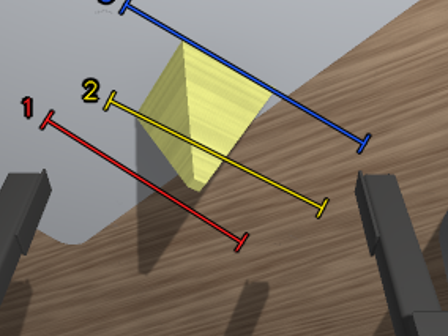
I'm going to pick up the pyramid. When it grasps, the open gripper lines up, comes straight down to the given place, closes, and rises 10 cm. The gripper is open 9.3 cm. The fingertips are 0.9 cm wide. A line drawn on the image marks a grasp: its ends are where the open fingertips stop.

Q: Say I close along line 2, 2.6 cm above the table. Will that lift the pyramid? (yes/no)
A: yes
